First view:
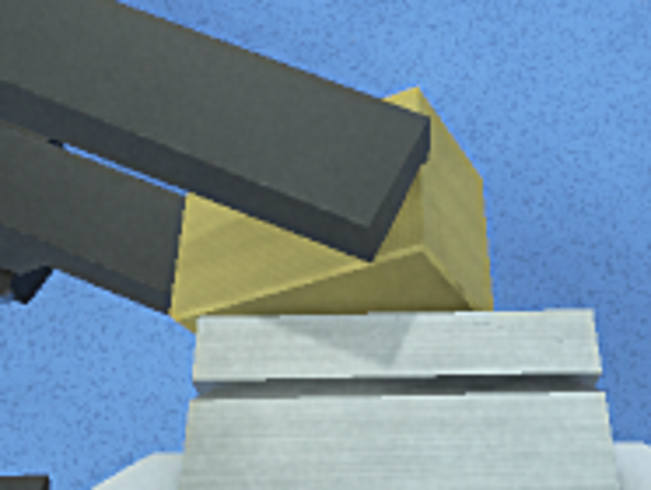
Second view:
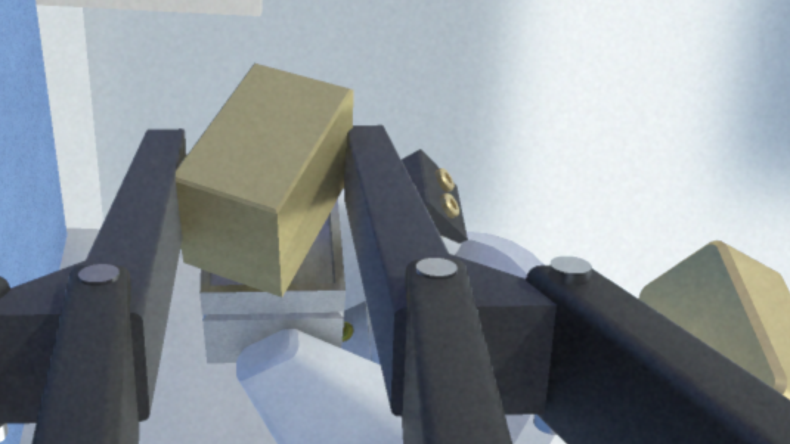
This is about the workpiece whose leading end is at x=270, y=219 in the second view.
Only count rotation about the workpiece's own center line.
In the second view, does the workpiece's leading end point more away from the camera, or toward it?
away
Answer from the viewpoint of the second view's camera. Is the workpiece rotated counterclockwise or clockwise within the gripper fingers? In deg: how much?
clockwise, 26°
